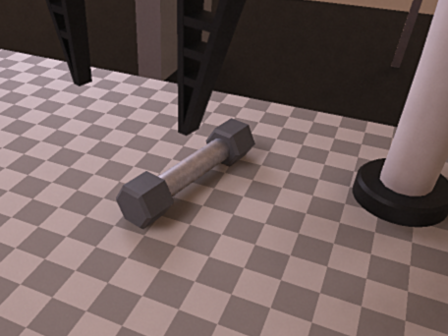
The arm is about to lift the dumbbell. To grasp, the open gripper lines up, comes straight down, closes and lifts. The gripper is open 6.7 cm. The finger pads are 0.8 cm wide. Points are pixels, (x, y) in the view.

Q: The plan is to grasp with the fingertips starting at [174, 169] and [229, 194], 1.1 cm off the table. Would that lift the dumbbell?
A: Yes
